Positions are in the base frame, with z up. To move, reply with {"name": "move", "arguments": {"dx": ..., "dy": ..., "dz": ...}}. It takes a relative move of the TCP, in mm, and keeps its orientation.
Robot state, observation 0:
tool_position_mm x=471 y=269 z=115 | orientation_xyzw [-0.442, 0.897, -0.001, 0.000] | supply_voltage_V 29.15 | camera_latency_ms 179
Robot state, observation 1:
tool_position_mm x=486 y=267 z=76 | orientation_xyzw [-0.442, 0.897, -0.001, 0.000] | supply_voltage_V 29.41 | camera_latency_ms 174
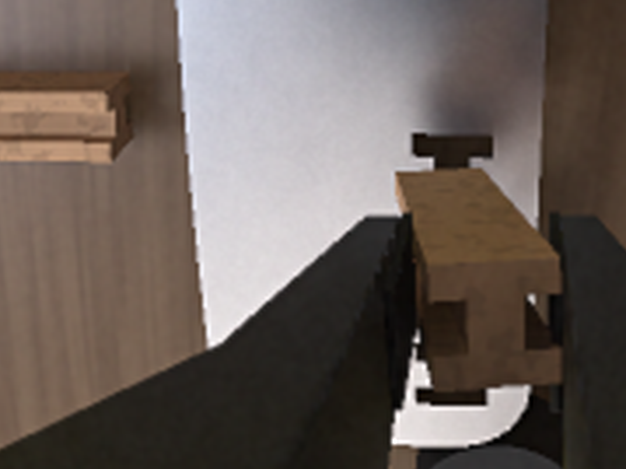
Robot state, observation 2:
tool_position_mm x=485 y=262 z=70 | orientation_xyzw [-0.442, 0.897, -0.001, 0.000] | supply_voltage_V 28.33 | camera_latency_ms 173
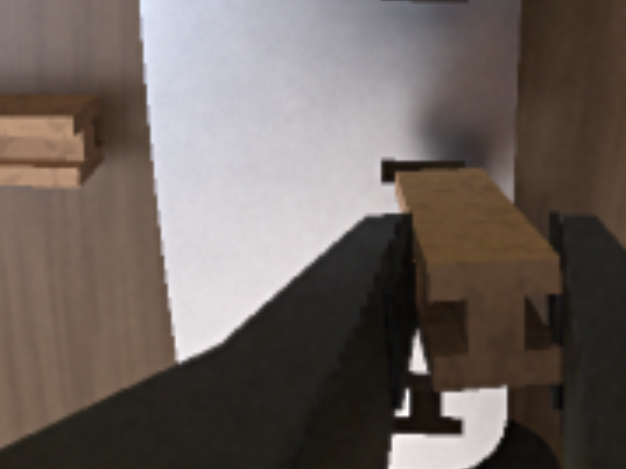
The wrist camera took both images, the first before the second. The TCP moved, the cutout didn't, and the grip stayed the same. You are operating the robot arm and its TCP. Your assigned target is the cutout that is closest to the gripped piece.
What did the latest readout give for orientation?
[-0.442, 0.897, -0.001, 0.000]
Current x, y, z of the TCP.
x=485 y=262 z=70
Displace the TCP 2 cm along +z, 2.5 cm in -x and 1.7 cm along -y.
{"name": "move", "arguments": {"dx": -25, "dy": -17, "dz": 20}}
